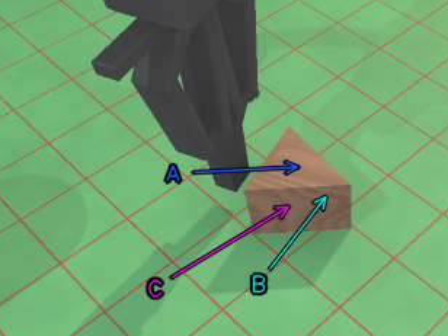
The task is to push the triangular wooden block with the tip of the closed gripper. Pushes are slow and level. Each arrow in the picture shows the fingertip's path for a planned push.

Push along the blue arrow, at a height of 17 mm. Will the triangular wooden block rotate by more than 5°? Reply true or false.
true
